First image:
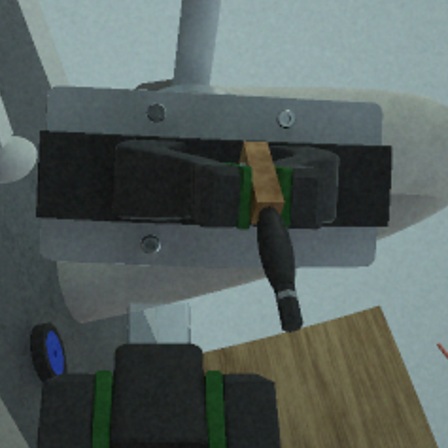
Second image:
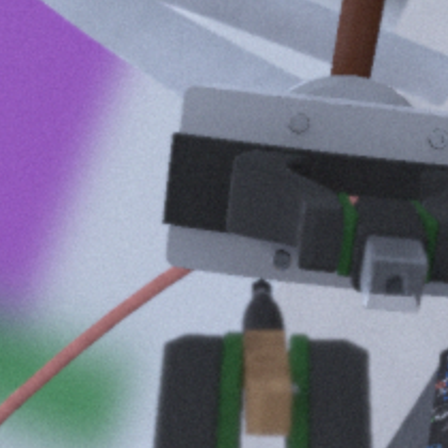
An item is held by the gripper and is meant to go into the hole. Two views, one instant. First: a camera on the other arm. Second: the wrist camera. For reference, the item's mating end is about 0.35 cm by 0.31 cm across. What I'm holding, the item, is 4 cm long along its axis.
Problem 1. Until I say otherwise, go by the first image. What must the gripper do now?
Swing the item's rear end 2 deg right and 8 deg farther from the camera, pivoting on its leading end. Turn it 5 deg clockwise, as seen from its rear end. Shift the item 0.020 m left and 0.005 m closer to the camera. Then slide it straight in.
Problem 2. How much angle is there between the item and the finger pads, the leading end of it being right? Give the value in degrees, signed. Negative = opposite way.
2
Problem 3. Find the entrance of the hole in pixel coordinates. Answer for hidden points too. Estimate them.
(158, 321)
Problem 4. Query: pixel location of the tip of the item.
(292, 327)
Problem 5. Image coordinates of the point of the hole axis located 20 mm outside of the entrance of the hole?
(158, 232)
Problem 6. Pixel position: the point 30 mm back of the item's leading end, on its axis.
(261, 188)
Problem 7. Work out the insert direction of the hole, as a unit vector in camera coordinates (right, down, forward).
[0.00, 0.52, -0.86]
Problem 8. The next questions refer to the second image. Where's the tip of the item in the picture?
(261, 288)
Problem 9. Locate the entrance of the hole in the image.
(396, 286)
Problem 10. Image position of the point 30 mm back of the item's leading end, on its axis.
(265, 373)
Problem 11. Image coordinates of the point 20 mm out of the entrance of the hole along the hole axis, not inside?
(412, 353)
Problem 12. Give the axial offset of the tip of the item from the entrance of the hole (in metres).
0.000 m
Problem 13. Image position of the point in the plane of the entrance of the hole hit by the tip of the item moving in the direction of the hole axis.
(261, 287)
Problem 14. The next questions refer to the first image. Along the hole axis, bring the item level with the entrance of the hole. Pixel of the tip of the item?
(293, 328)
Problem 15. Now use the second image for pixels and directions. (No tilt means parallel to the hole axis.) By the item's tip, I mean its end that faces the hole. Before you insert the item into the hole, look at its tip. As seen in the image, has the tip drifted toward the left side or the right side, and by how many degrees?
The left side, 5 degrees
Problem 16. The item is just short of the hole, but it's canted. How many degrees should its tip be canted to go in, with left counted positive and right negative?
-5°
